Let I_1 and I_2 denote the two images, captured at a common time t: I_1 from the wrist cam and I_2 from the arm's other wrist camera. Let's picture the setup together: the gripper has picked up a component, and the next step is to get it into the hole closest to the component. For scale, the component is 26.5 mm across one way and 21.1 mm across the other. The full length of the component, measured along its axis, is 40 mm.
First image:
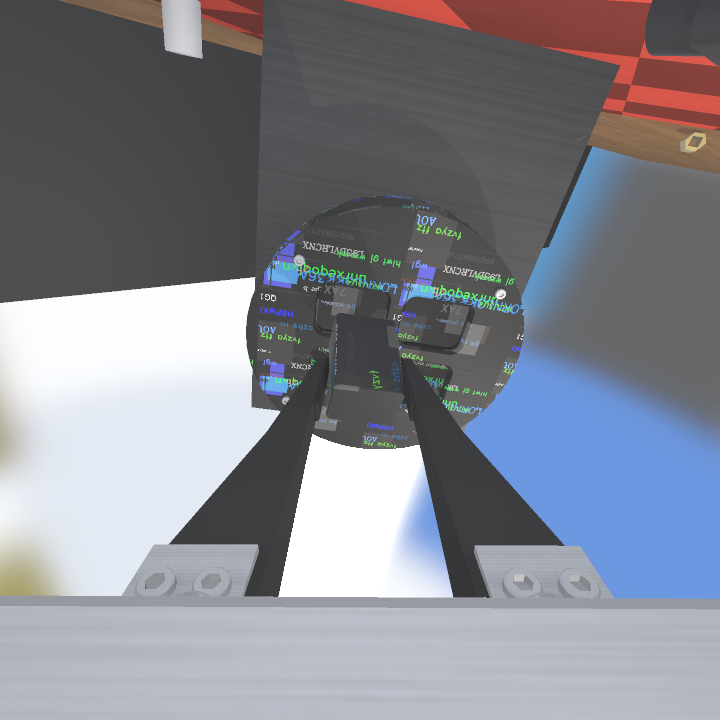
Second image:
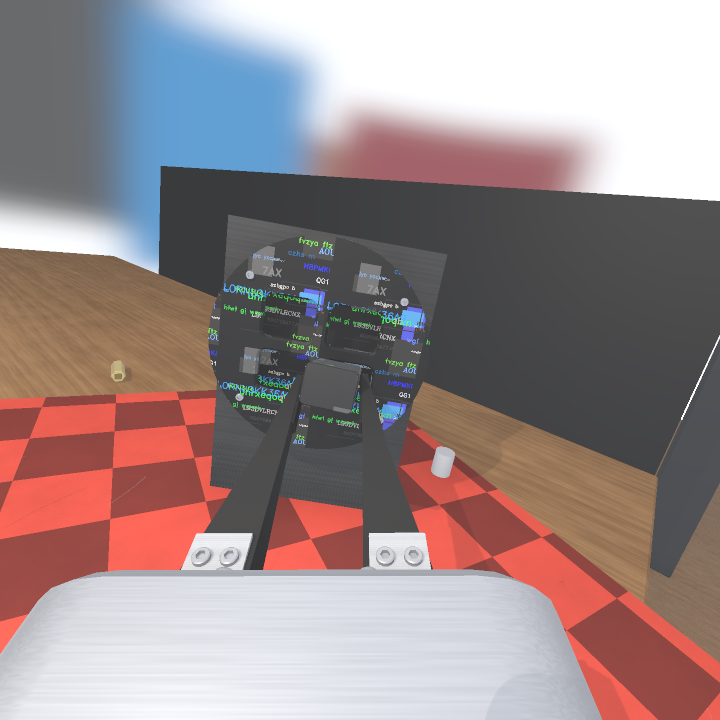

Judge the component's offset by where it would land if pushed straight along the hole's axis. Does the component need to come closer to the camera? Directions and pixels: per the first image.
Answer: Yes.
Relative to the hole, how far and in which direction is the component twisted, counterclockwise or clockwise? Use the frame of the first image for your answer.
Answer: It's twisted 2° clockwise.
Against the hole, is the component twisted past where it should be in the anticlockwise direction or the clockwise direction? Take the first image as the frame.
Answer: clockwise
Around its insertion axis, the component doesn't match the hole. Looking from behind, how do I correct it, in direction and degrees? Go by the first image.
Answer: Counter-clockwise by 2°
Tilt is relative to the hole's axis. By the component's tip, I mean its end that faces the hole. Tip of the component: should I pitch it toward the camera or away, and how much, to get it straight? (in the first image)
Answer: Away, 14°
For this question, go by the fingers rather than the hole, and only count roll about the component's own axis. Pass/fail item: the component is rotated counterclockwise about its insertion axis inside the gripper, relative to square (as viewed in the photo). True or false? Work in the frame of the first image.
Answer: False
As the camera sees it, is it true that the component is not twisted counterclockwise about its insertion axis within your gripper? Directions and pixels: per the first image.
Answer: Yes
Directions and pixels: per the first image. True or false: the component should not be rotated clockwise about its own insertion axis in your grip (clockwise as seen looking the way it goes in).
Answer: True
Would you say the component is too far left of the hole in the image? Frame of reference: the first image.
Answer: No
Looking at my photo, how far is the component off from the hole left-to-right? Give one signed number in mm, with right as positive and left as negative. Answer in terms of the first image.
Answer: +5 mm
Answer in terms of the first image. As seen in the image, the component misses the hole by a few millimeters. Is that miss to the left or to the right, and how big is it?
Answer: To the right, 5 mm
